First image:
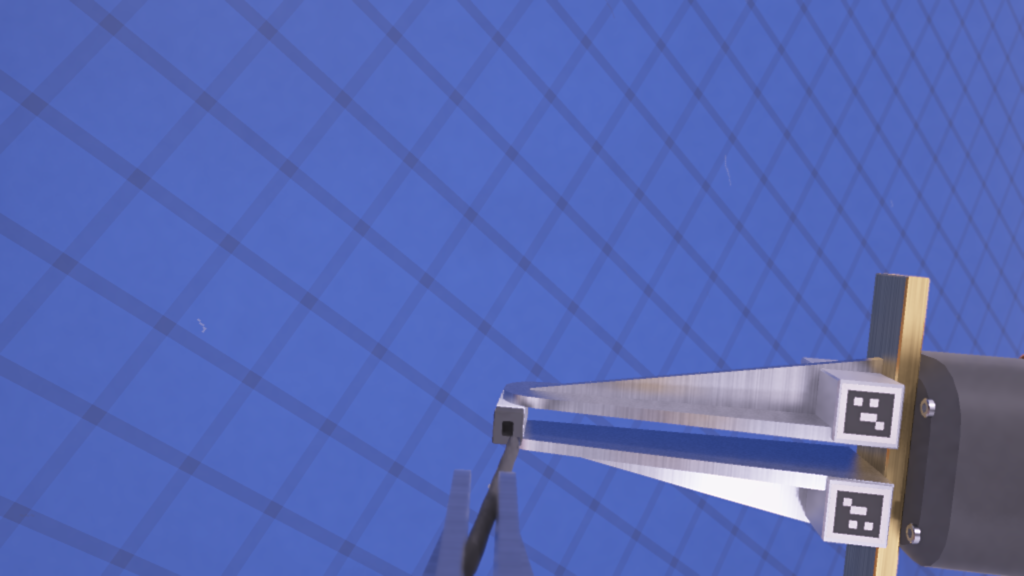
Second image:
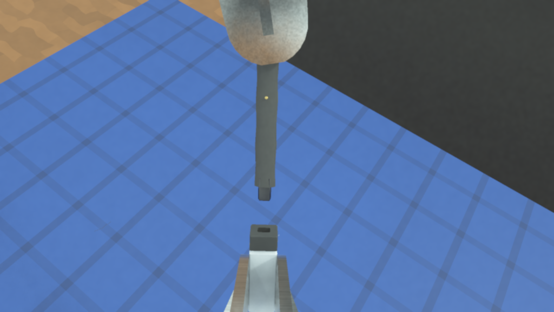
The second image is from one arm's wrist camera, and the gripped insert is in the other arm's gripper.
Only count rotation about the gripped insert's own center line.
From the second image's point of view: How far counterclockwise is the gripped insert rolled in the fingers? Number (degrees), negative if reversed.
-5
